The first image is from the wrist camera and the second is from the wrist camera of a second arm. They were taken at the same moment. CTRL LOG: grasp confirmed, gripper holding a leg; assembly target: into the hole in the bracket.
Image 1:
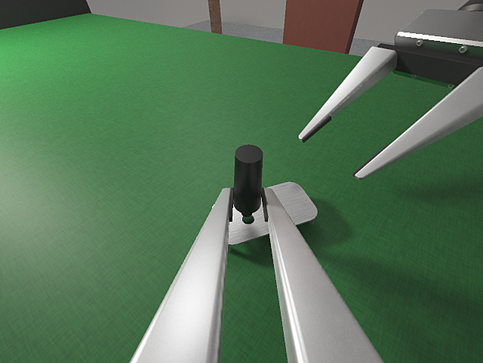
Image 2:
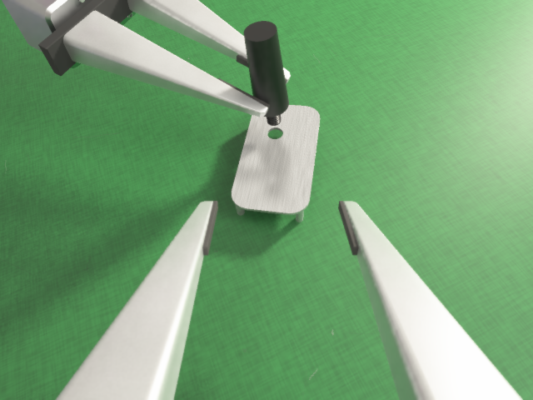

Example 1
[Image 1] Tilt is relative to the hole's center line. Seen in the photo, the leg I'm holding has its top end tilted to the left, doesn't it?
No
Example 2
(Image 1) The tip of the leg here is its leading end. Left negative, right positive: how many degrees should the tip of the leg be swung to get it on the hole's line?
2°
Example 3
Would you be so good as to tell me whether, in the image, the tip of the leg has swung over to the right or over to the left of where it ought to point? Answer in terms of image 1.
It has swung 2° over to the left.
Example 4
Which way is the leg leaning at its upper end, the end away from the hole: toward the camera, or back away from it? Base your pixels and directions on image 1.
Toward the camera
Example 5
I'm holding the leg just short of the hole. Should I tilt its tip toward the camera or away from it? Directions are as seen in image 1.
Toward the camera.
